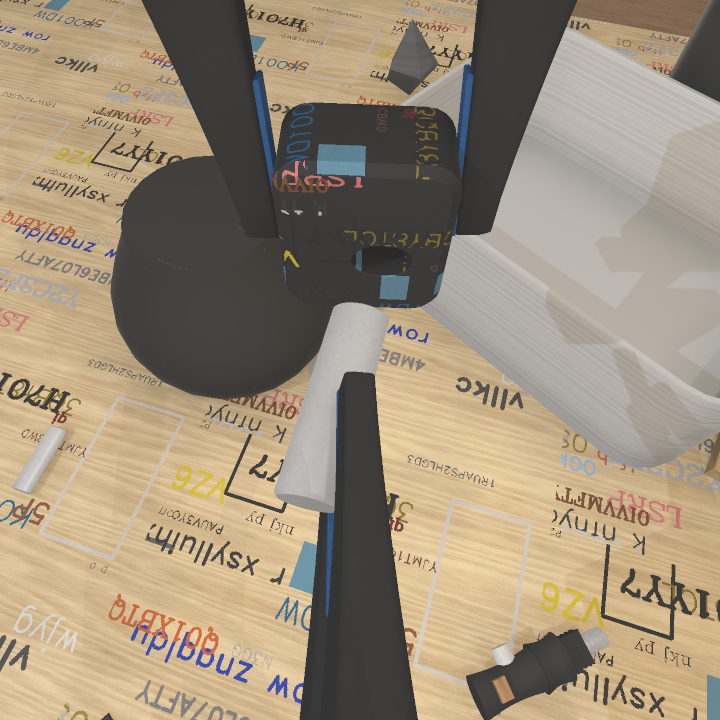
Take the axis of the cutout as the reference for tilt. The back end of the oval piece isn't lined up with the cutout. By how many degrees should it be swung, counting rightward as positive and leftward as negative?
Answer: +11°
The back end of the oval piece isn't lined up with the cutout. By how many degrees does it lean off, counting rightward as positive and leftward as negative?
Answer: -11°
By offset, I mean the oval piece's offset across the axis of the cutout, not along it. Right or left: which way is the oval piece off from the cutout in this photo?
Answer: It's off to the left.
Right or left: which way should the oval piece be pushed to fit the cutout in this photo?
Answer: It should be pushed to the right.
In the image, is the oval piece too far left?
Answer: Yes
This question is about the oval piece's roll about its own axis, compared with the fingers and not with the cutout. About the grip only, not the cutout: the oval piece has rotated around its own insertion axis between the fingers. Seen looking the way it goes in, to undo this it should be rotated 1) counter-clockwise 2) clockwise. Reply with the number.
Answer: 2
